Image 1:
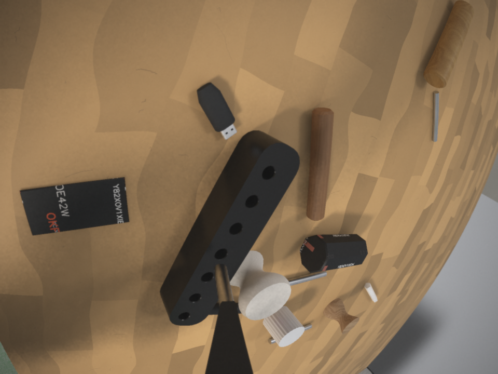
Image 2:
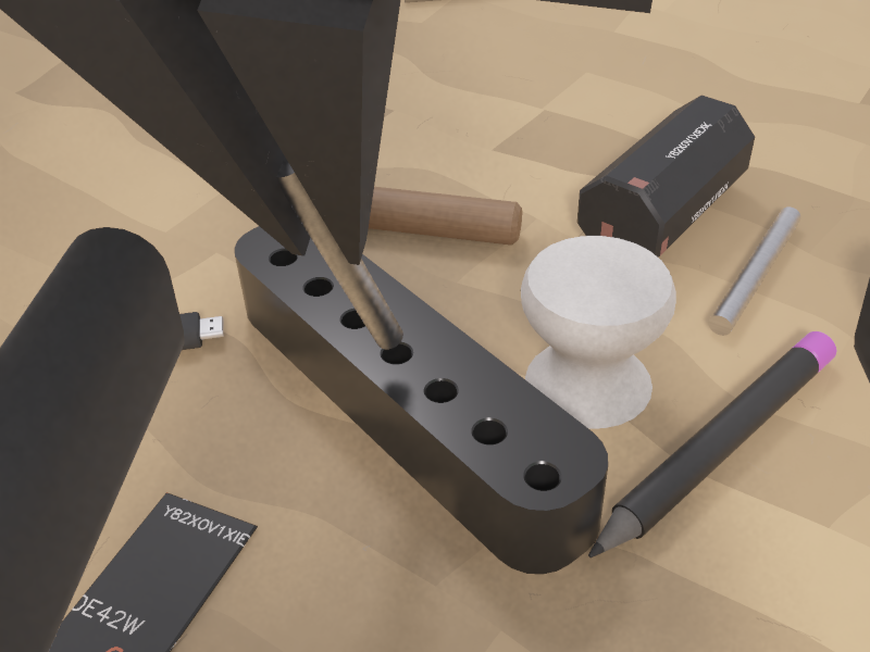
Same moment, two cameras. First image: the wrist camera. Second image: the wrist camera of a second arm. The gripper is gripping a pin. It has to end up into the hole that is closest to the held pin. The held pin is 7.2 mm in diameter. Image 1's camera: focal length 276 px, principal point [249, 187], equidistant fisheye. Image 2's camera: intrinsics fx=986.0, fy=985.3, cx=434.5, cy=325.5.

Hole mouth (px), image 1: [221, 254]
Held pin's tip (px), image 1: [220, 269]
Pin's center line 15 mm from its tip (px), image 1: [223, 285]
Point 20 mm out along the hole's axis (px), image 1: [236, 277]
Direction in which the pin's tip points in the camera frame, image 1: [-0.19, -0.32, 0.93]
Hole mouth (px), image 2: [396, 352]
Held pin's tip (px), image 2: [389, 337]
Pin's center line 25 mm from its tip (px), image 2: [355, 279]
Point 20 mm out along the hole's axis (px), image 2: [392, 294]
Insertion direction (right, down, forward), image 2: [0.03, 0.75, 0.66]
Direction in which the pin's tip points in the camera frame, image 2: [0.28, 0.54, 0.79]
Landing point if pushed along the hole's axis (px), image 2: [391, 366]
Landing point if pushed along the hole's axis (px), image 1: [213, 257]
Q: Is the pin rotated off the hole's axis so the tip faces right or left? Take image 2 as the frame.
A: Right
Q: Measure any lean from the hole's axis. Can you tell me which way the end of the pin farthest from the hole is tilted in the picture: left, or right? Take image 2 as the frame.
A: Left
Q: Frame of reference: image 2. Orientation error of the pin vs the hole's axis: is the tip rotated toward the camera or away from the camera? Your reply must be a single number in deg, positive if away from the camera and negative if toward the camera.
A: 12.8
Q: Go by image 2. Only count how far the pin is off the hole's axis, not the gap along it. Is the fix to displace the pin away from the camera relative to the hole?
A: Yes
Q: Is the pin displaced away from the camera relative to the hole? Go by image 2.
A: No
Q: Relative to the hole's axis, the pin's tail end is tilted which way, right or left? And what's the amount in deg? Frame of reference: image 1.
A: 12.8° left
